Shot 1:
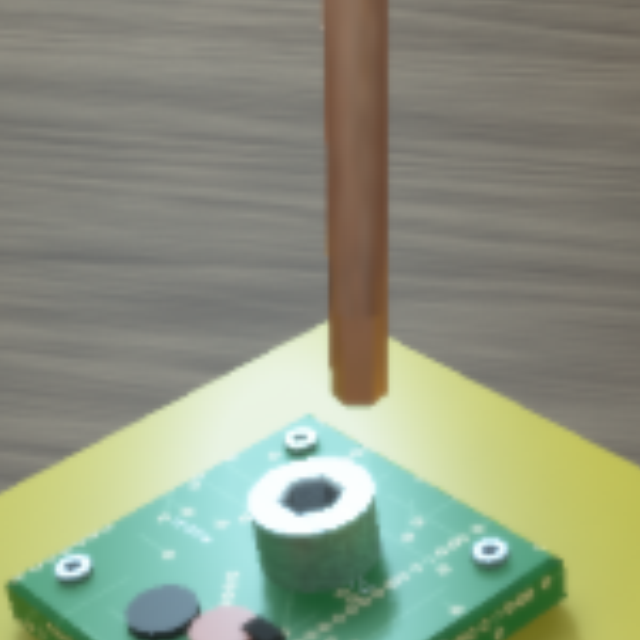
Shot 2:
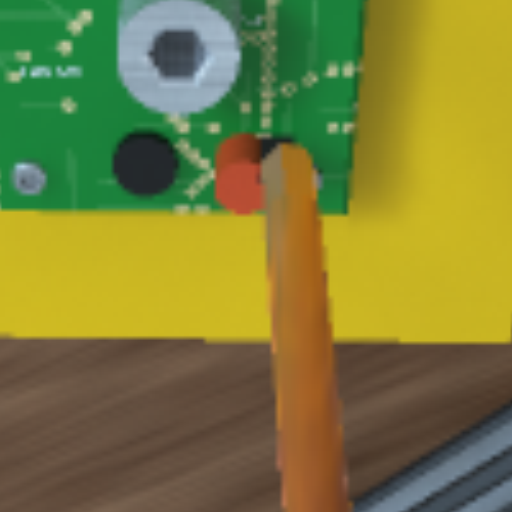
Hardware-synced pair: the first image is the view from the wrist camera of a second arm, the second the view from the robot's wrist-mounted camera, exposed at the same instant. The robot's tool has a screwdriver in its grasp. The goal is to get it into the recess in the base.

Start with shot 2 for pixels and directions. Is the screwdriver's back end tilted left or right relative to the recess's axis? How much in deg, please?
2° right
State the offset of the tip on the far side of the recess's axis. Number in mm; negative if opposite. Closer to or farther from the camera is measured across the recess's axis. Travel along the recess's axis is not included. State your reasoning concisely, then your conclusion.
Shot 2: tip at (287, 167), recess at (178, 58)
Shot 1: tip at (359, 395), recess at (311, 494)
Let g be the gap along the axis, d the offset away from shot 2's camera, and s the offset to the right in shot 2
s ≈ 11.6 mm
In shot 2 it looks 9.5 mm out along the axis: 0.54 g + 0.84 d - 0.04 s = 9.5
In shot 1 it looks 8.7 mm out along the axis: 0.81 g - 0.33 d - 0.48 s = 8.7
Solving: g = 17.8 mm, d = 0.4 mm
So: 0.4
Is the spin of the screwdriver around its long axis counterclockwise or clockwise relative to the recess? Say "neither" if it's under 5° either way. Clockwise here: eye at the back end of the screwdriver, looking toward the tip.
clockwise
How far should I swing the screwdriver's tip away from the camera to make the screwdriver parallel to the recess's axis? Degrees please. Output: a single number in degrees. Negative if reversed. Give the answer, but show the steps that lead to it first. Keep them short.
If it were straight, the screwdriver would be seen about 35° from end-on
It's seen about 29° from end-on
Its back end leans 35 - 29 = 6° toward the camera, so its tip points away from the camera
So: -6
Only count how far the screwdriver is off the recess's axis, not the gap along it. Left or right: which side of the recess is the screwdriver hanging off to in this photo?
right
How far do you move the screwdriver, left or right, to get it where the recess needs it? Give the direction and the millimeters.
11.6 mm left
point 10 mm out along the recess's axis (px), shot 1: (298, 416)
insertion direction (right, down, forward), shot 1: [0.06, 0.86, 0.51]
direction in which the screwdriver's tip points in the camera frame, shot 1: [-0.05, 0.89, 0.46]
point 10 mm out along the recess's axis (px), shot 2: (176, 116)
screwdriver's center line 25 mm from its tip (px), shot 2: (299, 306)
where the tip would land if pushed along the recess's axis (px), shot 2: (286, 61)
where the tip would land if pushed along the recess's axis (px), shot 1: (380, 539)
